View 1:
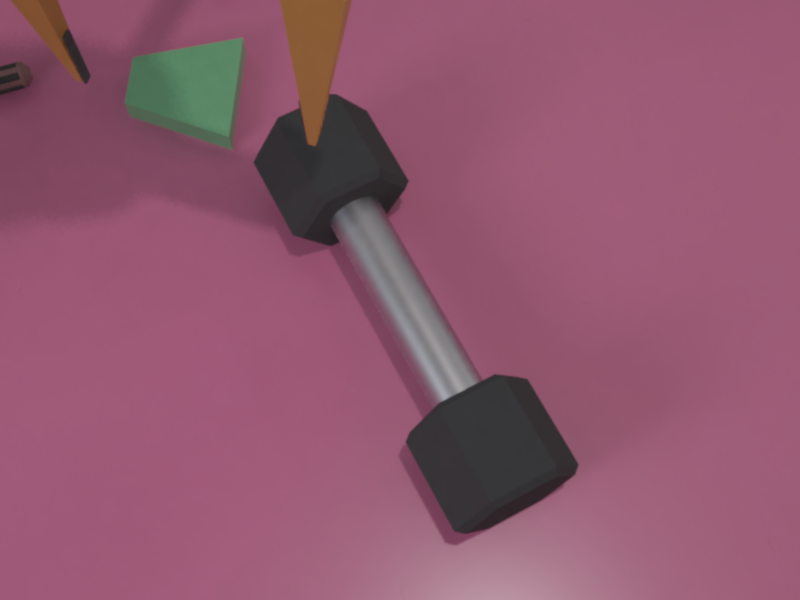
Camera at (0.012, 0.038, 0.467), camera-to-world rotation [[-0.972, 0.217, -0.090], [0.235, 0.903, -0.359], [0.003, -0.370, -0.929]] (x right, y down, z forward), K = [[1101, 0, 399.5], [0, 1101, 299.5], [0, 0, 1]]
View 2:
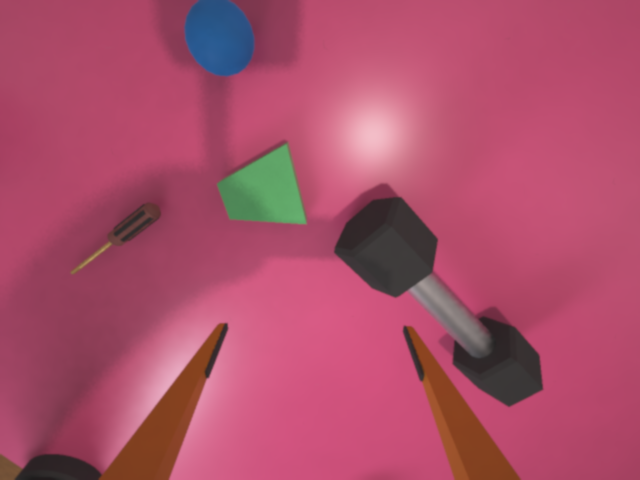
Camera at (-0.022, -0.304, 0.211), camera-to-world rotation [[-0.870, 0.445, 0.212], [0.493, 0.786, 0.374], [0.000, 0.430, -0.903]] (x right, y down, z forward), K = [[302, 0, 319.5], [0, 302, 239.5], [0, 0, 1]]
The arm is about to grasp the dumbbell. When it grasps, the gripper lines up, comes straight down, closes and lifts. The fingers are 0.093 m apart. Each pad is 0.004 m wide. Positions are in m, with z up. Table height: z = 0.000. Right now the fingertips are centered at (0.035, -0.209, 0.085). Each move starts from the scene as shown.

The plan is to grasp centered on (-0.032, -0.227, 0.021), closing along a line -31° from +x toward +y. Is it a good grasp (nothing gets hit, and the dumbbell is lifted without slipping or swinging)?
No.

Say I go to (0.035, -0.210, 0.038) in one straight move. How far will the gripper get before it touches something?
About 0.036 m
